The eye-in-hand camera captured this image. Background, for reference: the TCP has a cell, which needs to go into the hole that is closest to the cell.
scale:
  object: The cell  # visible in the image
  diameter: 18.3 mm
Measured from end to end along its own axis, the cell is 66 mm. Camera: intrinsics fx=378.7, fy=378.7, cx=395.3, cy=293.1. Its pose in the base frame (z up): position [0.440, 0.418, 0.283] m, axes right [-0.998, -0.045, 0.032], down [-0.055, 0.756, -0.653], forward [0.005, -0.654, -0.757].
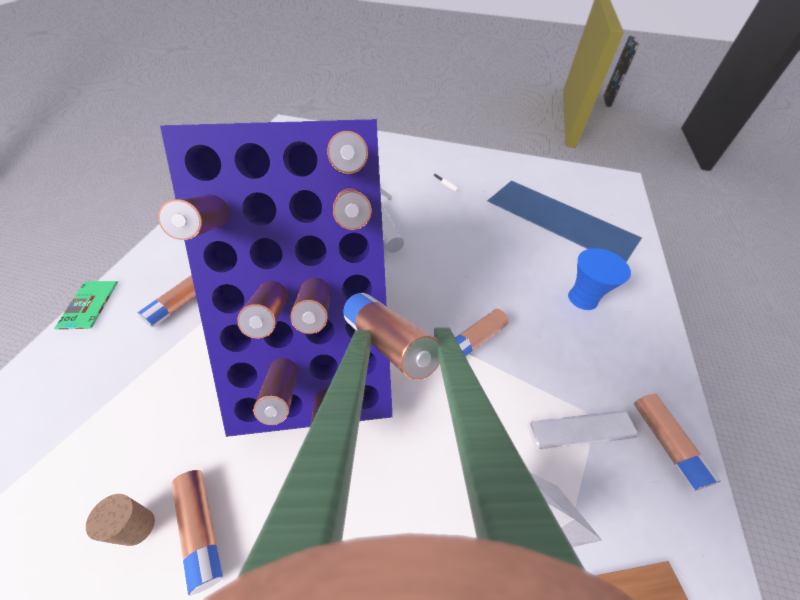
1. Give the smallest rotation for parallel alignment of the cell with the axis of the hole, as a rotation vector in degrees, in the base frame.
[-2, 10, -16]
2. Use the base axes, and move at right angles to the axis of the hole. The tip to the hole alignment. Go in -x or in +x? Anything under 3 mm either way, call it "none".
none
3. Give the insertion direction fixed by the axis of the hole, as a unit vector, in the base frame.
[0.15, -0.83, -0.53]
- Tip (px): (359, 309)
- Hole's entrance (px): (357, 288)
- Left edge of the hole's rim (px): (342, 290)
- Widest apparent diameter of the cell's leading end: 35 px
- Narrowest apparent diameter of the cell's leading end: 30 px
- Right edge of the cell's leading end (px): (375, 305)
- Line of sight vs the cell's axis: 28°
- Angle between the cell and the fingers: 27°
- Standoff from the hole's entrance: 39.0 mm
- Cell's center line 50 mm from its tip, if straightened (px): (364, 350)
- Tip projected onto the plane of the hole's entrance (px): (357, 288)
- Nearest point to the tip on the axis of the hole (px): (359, 309)
